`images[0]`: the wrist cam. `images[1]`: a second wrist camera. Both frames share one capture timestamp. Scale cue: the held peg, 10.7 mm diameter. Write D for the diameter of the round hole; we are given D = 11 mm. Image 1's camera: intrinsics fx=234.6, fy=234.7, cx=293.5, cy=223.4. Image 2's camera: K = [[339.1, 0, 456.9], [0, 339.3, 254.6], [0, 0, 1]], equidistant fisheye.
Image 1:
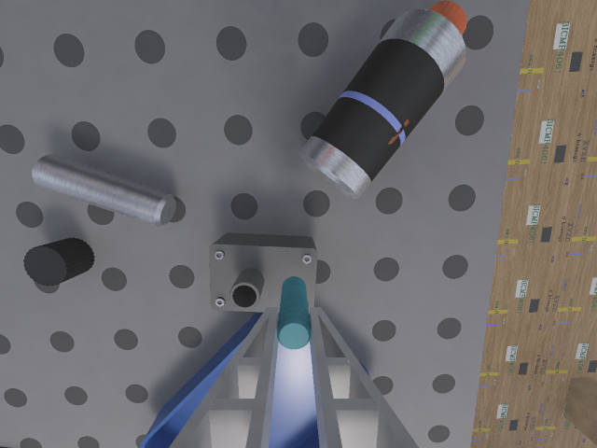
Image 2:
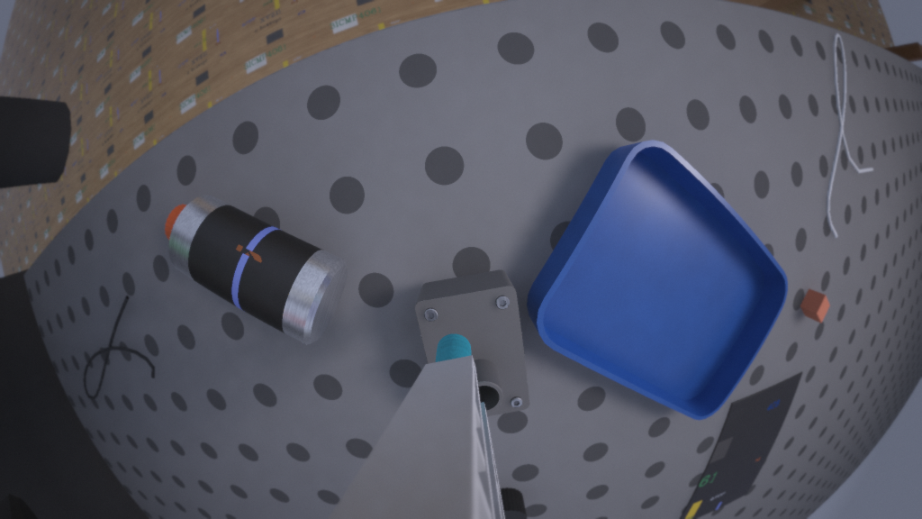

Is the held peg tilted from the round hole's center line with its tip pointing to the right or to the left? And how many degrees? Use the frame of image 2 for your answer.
0°
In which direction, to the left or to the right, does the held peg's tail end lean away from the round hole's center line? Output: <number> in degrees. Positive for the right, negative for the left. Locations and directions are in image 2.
0
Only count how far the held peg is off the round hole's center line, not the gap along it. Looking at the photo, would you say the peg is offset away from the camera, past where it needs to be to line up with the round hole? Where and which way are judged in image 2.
No
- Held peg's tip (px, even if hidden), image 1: (294, 286)
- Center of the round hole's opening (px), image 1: (244, 296)
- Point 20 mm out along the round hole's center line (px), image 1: (233, 323)
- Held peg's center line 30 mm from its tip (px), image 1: (294, 329)
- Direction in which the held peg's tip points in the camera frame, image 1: [0.00, -0.19, 0.98]
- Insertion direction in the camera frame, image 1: [0.00, -0.19, 0.98]
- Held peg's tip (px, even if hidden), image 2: (454, 347)
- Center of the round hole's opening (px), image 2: (483, 398)
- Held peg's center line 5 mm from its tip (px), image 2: (453, 355)
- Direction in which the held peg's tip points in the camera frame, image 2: [0.00, -0.19, 0.98]
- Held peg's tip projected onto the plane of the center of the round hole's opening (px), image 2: (454, 346)
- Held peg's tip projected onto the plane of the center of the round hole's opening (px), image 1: (294, 285)
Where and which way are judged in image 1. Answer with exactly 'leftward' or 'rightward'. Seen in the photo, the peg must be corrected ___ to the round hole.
leftward
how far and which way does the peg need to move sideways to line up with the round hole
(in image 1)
20.8 mm left
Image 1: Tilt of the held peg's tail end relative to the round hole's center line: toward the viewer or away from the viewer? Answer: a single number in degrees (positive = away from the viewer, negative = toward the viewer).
0
